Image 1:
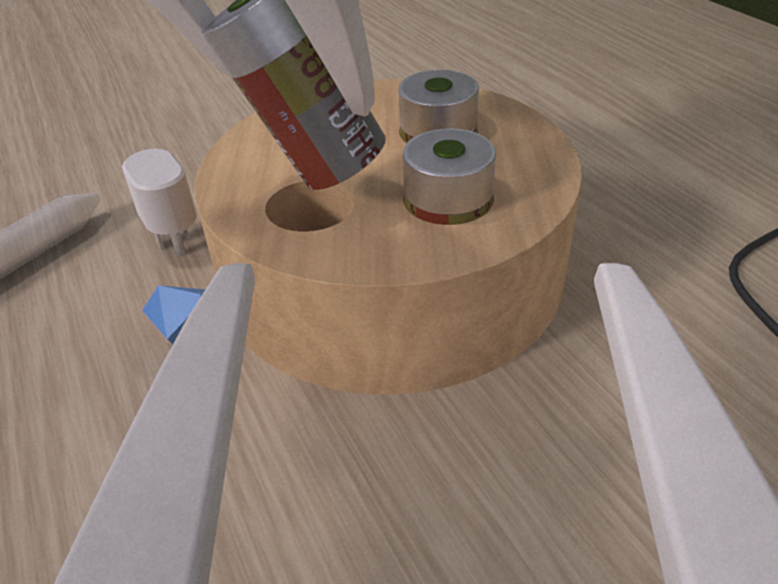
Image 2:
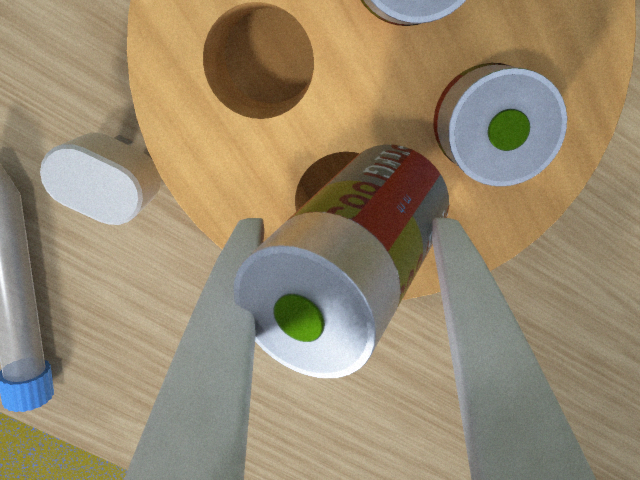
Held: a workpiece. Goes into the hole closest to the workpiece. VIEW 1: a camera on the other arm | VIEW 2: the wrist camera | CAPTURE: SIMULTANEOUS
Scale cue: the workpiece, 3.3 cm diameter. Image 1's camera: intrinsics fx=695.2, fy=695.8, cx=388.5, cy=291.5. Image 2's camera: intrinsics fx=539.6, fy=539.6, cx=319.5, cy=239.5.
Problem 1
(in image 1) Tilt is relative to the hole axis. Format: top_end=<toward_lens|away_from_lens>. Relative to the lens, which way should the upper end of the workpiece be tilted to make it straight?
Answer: top_end=toward_lens

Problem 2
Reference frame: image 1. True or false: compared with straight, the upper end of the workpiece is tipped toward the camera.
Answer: False

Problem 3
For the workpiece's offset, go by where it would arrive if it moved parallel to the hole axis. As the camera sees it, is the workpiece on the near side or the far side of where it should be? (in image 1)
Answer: the near side

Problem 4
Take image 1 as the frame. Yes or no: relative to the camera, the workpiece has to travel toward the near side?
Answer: No

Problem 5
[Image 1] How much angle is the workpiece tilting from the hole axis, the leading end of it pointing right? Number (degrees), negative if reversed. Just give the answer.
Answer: +26

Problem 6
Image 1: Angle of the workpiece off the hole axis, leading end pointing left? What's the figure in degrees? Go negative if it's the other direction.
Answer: -26
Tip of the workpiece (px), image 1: (345, 160)
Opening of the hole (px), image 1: (310, 204)
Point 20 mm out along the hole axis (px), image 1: (303, 157)
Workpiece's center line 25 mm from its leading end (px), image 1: (307, 101)
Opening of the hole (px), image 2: (345, 201)
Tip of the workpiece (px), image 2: (393, 197)
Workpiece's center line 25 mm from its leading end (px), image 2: (363, 236)
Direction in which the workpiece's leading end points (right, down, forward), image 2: [0.42, -0.46, 0.78]
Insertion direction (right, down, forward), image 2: [0.00, -0.36, 0.93]
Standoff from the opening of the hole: 18.6 mm
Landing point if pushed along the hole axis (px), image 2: (386, 181)
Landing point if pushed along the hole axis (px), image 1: (350, 204)
